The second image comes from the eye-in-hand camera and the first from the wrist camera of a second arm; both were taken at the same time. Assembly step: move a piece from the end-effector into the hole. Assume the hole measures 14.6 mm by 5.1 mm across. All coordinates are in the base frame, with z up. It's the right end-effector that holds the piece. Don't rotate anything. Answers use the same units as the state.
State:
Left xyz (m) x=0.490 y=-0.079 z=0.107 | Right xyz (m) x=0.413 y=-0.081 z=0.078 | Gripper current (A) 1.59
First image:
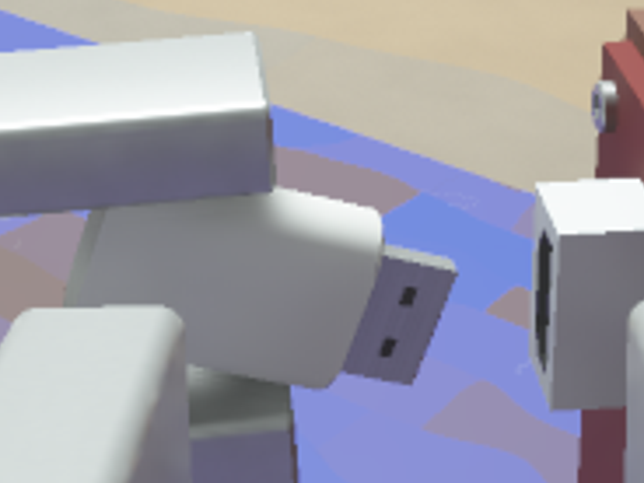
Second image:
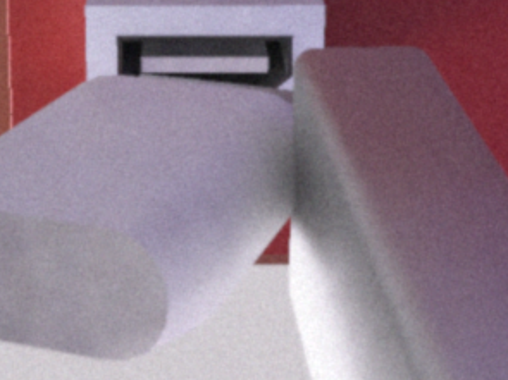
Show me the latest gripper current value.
1.59 A
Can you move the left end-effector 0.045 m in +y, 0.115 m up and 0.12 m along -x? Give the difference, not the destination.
x=-0.120 y=0.045 z=0.115
